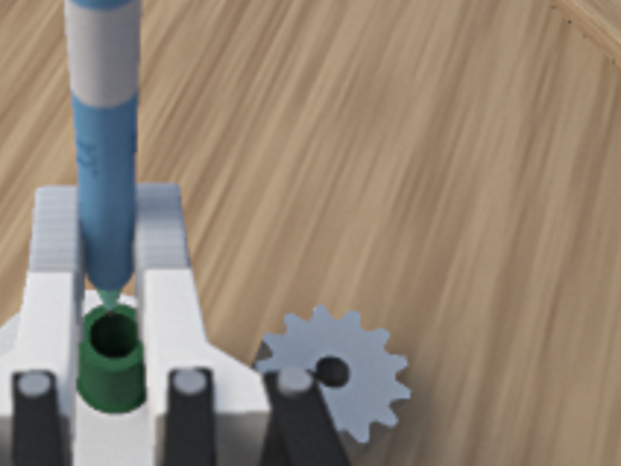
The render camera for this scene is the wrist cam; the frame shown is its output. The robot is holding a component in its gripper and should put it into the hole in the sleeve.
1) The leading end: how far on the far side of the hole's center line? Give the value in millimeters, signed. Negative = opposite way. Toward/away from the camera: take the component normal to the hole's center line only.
1
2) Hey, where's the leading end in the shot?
[110, 314]
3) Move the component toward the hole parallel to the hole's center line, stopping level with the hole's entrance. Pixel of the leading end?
[110, 332]
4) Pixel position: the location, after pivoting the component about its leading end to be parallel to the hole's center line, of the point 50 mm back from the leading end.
[107, 192]
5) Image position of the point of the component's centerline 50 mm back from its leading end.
[107, 192]
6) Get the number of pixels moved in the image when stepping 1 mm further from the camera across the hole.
3.5
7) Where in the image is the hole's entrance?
[114, 335]
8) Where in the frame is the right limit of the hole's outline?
[140, 335]
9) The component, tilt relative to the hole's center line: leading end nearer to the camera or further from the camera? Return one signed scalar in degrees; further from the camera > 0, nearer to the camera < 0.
0
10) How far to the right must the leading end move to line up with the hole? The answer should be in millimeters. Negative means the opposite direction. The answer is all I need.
1
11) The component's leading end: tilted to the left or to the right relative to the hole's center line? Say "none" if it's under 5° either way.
none
